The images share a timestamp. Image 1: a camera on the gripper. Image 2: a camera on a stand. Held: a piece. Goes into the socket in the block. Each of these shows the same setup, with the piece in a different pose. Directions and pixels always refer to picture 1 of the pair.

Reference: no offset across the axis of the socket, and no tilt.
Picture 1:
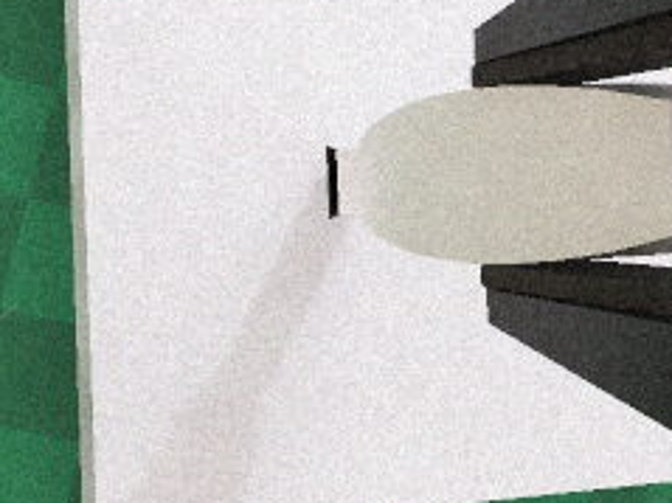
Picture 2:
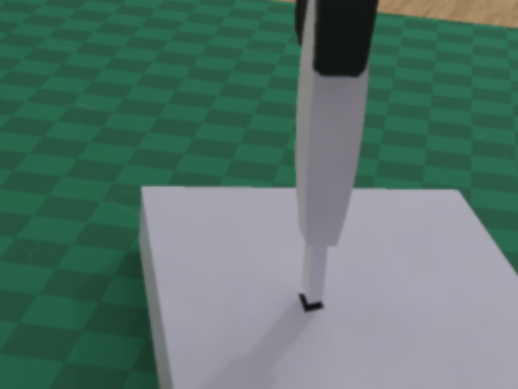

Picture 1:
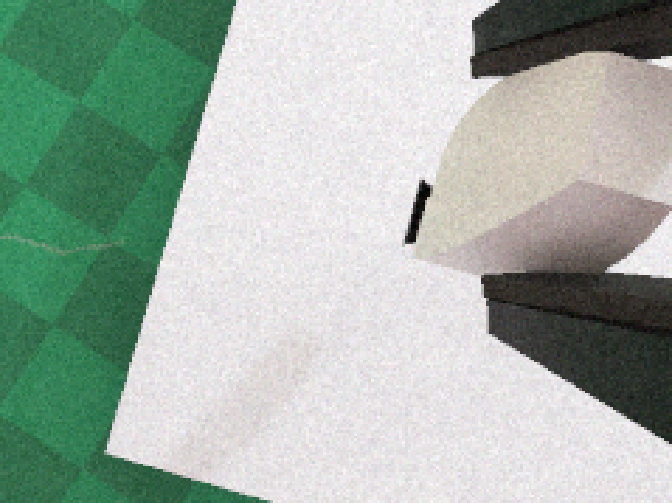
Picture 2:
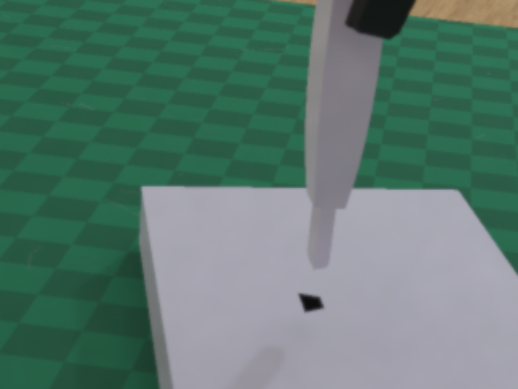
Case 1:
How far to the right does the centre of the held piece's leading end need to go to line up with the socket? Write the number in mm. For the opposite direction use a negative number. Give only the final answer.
+1
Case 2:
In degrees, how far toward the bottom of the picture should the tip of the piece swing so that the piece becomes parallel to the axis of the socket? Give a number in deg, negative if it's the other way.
-2
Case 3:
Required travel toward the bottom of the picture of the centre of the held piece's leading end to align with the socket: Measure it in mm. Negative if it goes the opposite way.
-2
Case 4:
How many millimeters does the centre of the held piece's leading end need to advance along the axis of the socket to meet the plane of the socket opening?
9 mm

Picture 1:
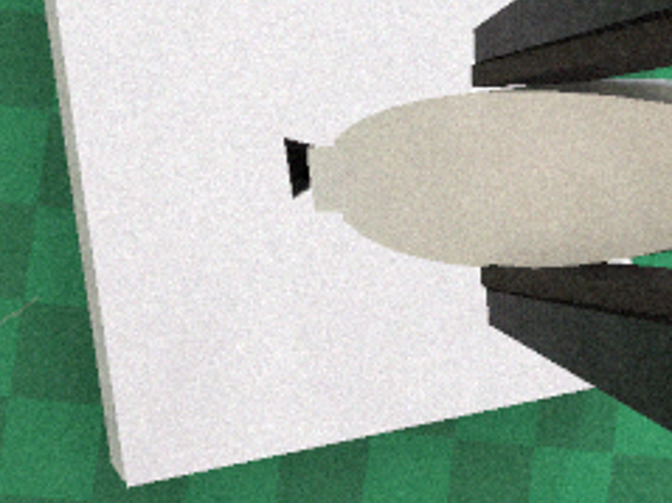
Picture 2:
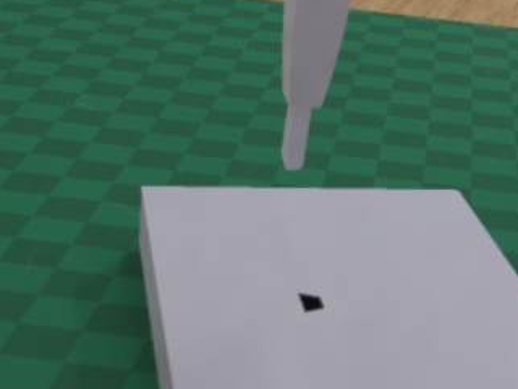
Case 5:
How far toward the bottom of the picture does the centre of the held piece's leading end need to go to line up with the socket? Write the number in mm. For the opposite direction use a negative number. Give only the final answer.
-1
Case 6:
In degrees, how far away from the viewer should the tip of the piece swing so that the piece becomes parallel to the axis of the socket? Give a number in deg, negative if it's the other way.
+4
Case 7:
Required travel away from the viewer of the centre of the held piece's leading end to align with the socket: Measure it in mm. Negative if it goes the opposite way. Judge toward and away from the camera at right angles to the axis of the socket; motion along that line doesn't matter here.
+5
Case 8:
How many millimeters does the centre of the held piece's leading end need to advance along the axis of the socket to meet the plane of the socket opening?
26 mm

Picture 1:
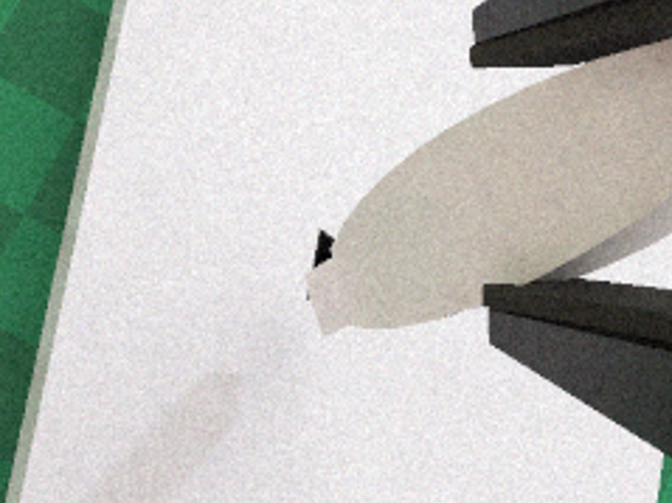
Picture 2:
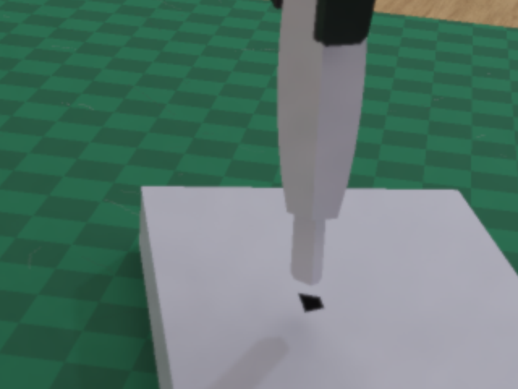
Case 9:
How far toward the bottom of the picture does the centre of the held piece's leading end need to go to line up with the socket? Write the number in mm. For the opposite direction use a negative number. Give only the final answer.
-4
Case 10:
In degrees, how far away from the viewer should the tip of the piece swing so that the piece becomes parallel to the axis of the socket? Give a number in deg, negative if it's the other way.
+3
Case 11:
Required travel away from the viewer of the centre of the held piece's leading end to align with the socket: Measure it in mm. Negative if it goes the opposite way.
+3
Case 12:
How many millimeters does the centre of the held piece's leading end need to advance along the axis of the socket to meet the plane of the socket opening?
6 mm

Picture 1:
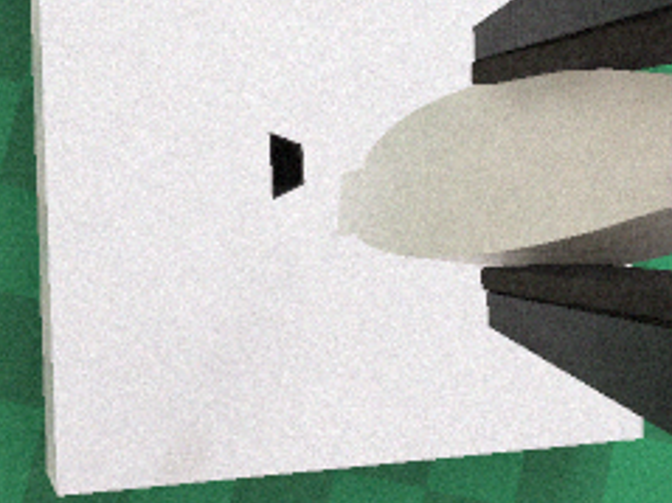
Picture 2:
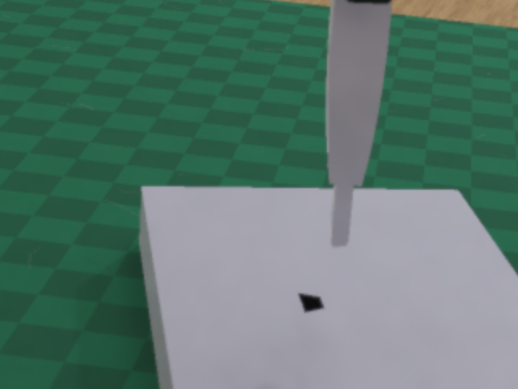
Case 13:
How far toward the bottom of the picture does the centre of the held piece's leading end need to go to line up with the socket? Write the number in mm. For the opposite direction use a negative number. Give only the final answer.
-5
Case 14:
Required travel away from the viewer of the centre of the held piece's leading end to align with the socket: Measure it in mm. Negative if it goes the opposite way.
-2
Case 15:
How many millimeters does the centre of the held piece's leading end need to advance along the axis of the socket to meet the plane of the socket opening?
14 mm
